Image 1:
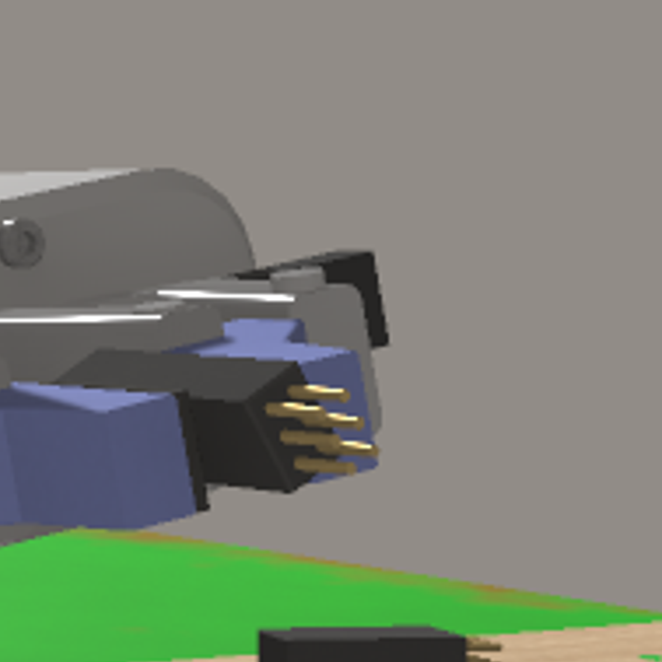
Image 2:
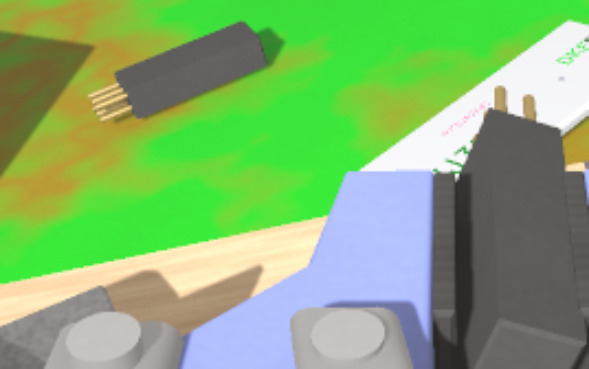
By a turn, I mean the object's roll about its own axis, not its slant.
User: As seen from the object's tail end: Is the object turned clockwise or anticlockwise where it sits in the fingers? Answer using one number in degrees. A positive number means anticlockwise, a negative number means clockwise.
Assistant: -20.6

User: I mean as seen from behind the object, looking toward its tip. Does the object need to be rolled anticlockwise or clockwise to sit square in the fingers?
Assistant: anticlockwise
